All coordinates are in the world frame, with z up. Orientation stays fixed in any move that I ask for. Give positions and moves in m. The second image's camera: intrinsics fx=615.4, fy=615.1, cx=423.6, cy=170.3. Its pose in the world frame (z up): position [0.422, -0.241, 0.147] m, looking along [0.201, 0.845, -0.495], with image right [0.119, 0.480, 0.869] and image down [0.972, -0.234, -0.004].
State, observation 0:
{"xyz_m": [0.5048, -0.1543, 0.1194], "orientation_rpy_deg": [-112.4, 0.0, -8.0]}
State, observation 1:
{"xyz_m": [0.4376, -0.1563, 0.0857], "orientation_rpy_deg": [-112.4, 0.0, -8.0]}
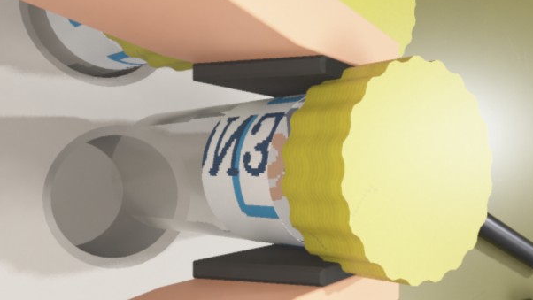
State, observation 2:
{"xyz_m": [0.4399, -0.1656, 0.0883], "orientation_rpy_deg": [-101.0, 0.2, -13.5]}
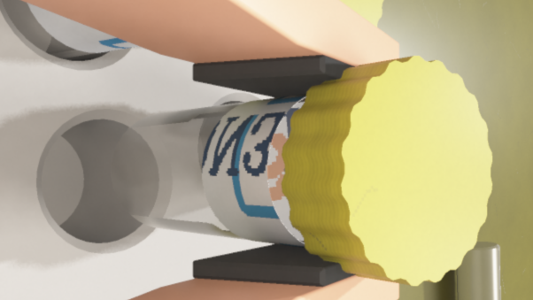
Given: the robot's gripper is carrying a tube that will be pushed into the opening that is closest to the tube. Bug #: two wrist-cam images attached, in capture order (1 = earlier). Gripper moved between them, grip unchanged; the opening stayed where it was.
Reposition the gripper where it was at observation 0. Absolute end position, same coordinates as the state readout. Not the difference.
[0.5048, -0.1543, 0.1194]
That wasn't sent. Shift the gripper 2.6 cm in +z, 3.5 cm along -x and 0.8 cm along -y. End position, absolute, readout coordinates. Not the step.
[0.4049, -0.1736, 0.1143]
